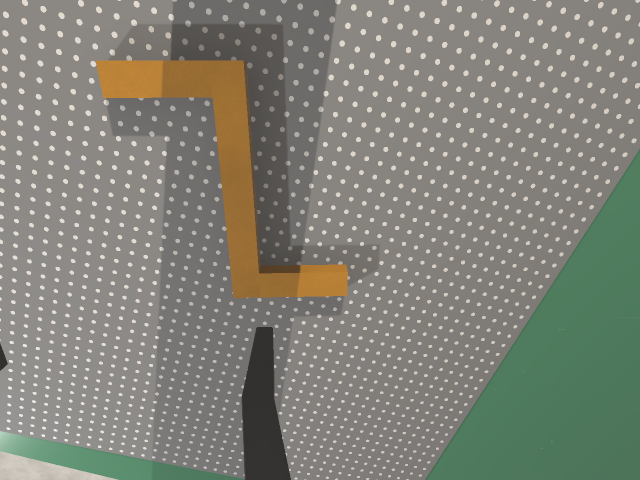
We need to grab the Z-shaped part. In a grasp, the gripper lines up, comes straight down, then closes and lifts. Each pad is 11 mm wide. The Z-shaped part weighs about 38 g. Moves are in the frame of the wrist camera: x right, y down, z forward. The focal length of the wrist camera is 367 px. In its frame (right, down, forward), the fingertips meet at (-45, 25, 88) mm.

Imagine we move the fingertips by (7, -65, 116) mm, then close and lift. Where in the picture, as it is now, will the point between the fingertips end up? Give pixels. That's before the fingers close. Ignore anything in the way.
(251, 167)

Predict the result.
It's held firmly, and lifts cleanly.

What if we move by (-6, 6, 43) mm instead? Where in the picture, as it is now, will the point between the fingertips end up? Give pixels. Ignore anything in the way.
(176, 328)

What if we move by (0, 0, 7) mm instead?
(145, 337)
